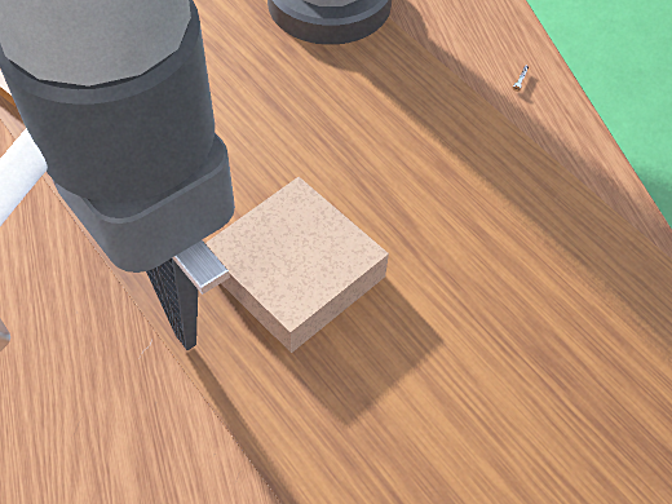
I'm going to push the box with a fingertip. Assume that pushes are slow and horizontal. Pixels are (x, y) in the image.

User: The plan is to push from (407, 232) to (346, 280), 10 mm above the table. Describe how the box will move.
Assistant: It slides, and turns clockwise by about 20° (seen from above).

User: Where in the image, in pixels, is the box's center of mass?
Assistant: (295, 261)

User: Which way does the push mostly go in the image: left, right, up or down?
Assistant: left
